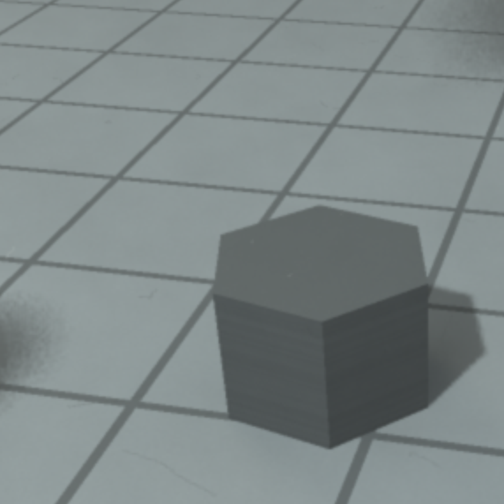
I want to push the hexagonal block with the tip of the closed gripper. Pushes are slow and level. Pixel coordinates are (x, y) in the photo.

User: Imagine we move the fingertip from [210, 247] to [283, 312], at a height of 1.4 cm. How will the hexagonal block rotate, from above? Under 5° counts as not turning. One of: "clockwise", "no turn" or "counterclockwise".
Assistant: counterclockwise
